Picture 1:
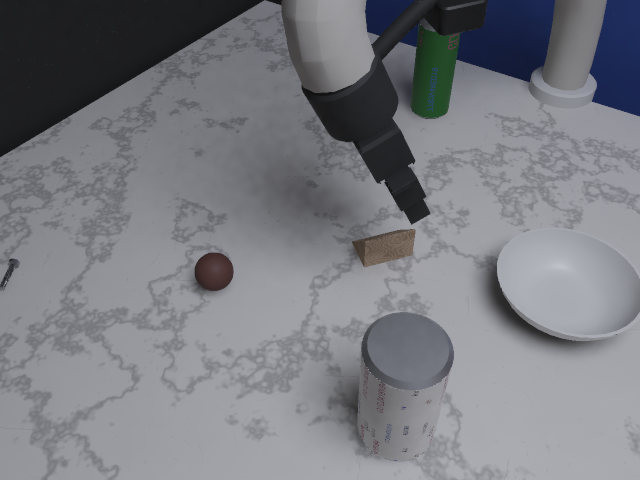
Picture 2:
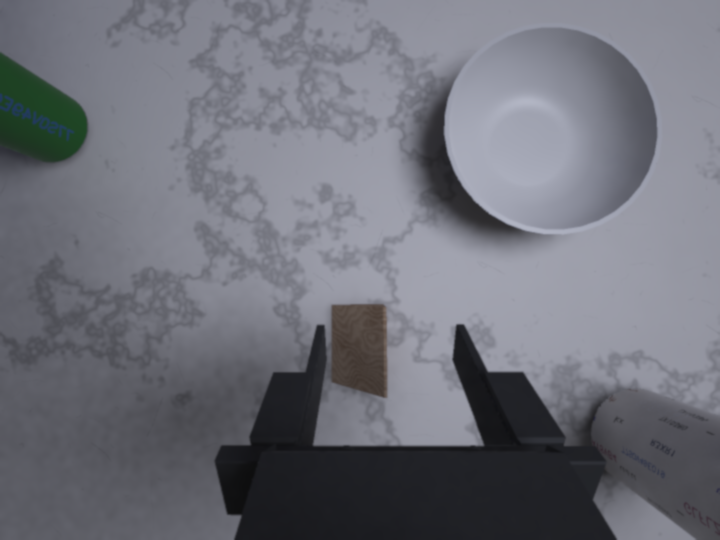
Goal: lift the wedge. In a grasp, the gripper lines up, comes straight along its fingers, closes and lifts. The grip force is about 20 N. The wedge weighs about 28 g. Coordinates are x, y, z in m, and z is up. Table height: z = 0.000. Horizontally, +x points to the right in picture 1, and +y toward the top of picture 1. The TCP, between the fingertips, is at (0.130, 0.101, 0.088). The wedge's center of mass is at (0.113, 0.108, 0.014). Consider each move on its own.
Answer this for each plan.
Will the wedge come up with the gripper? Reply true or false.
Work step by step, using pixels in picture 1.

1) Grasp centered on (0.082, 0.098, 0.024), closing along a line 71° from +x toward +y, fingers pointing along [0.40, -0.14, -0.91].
Open fingertips: (347, 265) and (364, 225)
Their height above the table: 0.024 m
Way in: clear.
The fingers overlap it by 0.005 m from their tips.
They meet a corner or a slope.
That's too steep for friction to hold.
Answer: false

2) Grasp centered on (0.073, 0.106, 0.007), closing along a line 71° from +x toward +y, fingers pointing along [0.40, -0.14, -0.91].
Open fingertips: (339, 270) and (355, 230)
Their height above the table: 0.007 m
Way in: clear.
The fingers overlap it by 0.004 m from their tips.
They meet a corner or a slope.
That's too steep for friction to hold.
Answer: false
